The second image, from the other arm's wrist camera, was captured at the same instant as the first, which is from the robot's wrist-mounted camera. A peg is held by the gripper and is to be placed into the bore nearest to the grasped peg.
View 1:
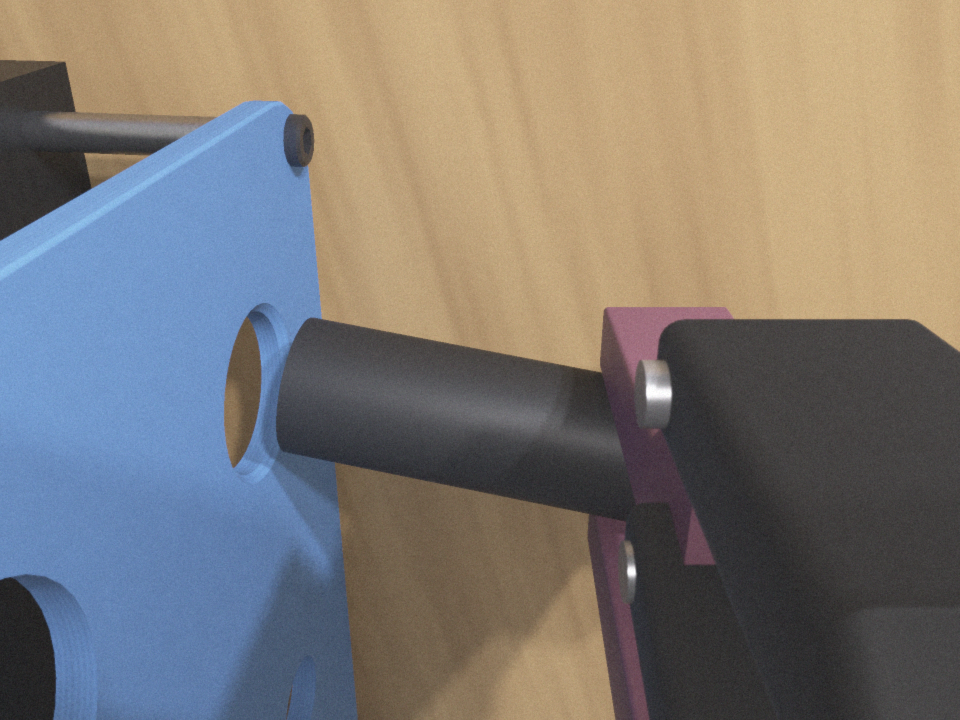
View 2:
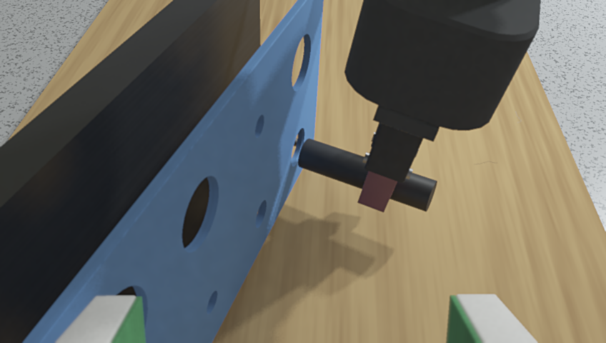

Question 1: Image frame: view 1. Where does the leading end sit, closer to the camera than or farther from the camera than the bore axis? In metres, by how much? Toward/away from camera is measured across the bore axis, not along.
0.0023 m farther

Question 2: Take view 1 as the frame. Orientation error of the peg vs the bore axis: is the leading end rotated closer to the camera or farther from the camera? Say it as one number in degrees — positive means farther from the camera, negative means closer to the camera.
-3

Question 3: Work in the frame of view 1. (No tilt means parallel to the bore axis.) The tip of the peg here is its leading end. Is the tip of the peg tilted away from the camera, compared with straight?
No

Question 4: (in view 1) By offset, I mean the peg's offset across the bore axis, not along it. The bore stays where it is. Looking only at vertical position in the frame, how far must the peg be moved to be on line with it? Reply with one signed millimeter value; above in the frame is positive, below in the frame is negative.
-1.4 mm
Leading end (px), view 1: (300, 384)
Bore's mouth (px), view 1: (261, 393)
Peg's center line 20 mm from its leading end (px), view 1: (464, 417)
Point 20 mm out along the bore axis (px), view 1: (429, 405)
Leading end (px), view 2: (304, 152)
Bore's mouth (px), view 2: (298, 147)
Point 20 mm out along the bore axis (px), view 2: (334, 156)
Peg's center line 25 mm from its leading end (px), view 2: (348, 167)
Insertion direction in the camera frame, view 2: [-0.94, -0.25, 0.22]
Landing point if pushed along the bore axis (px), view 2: (297, 151)
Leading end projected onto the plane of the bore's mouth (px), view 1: (268, 382)

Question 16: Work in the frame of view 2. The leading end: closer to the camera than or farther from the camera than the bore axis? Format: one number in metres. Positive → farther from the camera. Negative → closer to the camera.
0.0018

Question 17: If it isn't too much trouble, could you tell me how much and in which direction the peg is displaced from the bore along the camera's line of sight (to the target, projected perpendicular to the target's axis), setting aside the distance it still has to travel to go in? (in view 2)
1.8 mm away from the camera
